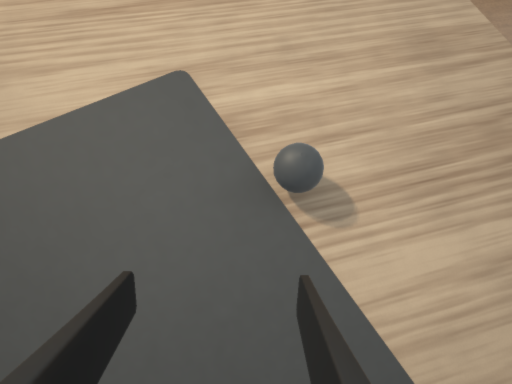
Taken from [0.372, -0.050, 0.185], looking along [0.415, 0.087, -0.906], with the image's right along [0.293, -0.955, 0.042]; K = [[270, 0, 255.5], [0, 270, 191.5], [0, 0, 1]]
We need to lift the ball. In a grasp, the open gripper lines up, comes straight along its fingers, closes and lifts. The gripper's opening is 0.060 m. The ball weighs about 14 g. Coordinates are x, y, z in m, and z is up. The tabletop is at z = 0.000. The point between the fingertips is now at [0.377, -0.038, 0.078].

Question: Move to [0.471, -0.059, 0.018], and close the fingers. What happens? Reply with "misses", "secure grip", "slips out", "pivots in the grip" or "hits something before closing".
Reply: secure grip

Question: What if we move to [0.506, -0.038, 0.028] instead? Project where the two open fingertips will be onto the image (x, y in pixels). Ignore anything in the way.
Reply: [244, 118] and [325, 122]

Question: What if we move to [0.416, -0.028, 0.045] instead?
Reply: [173, 217] and [284, 220]
